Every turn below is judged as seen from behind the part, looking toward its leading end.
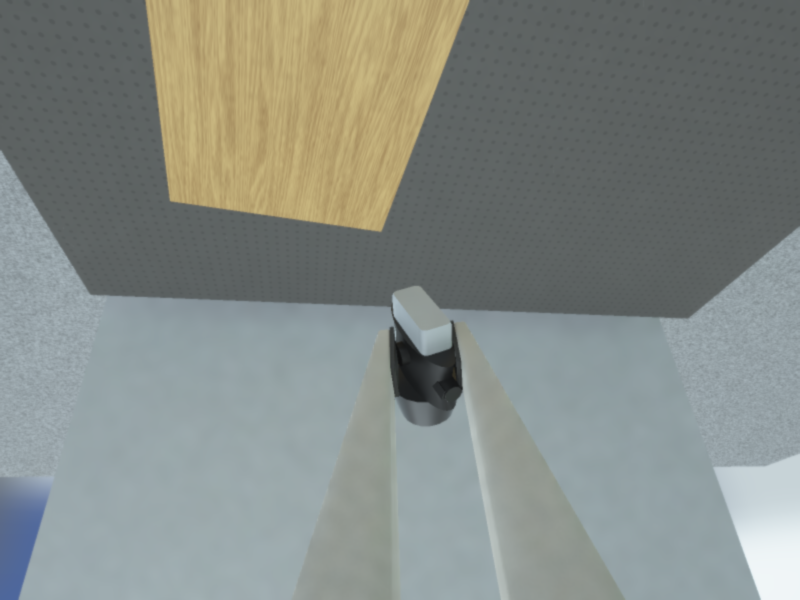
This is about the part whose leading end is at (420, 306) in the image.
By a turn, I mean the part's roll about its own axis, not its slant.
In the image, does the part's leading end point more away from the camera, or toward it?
toward
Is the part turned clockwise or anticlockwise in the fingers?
clockwise
